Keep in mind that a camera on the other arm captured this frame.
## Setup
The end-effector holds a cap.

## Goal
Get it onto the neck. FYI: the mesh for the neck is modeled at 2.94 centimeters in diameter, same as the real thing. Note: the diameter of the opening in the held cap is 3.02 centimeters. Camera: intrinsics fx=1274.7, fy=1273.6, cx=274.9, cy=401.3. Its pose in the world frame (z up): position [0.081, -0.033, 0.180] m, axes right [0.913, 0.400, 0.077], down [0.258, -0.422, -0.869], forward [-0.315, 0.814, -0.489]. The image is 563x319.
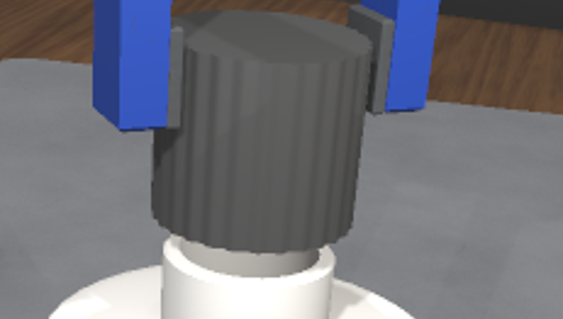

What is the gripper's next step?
It's lined up and straight, so push it straight on.

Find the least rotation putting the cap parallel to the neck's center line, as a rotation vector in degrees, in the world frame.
[0, 0, 0]

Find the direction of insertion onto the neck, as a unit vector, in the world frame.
[0.00, 0.00, -1.00]

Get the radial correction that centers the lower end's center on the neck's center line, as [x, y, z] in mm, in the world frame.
[0.0, -0.1, 0.0]

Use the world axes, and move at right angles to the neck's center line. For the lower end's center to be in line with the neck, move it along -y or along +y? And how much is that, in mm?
0.1 mm -y

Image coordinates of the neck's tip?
(249, 249)

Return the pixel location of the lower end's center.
(252, 214)

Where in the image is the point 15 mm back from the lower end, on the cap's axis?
(258, 127)

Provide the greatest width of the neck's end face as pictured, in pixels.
165

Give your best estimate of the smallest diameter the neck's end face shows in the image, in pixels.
64

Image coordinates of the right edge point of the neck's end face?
(331, 255)

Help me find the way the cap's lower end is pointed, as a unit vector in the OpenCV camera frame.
[-0.08, 0.87, 0.49]

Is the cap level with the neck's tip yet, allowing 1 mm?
No

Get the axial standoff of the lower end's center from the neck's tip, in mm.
6.3

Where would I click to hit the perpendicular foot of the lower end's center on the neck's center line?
(252, 214)

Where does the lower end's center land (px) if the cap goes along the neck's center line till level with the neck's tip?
(249, 248)
